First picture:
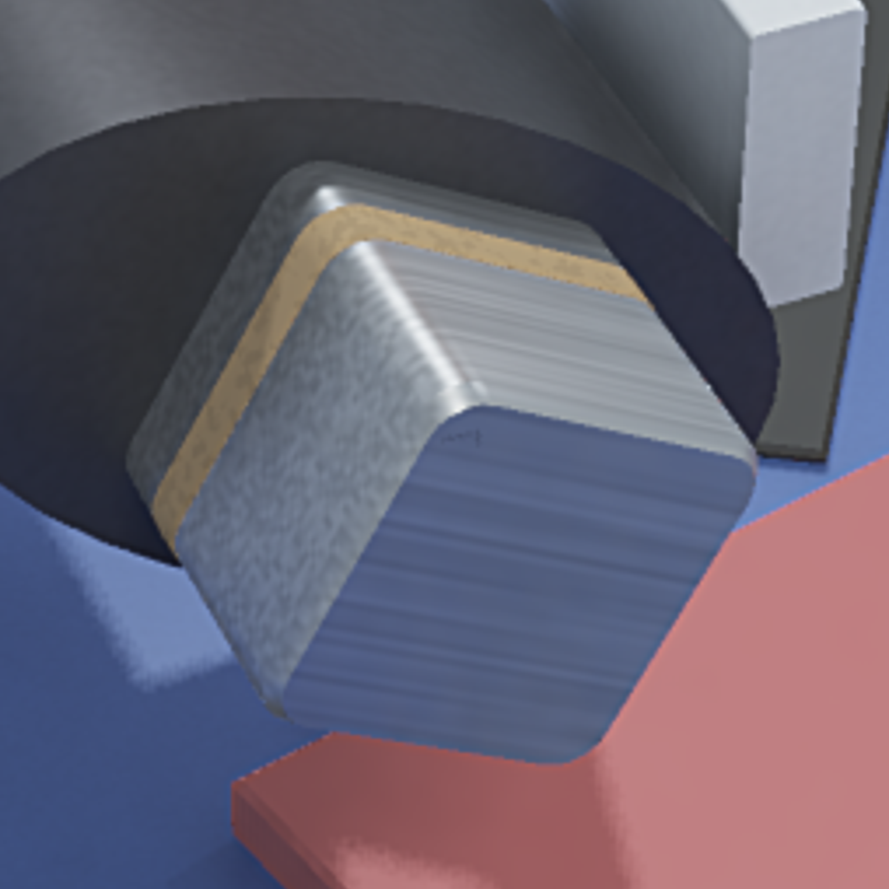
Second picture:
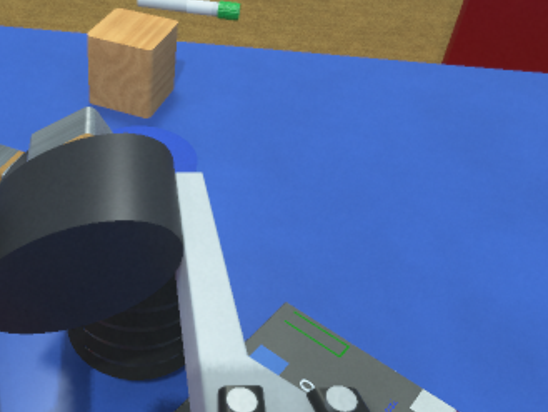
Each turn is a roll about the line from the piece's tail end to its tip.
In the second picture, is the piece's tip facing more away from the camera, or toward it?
away
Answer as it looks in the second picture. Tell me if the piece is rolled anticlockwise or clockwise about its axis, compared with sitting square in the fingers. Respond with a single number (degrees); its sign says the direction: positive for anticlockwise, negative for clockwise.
31
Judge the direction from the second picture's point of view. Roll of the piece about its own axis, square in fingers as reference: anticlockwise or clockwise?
anticlockwise
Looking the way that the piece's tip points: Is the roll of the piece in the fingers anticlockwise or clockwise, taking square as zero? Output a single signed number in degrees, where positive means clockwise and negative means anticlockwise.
-31
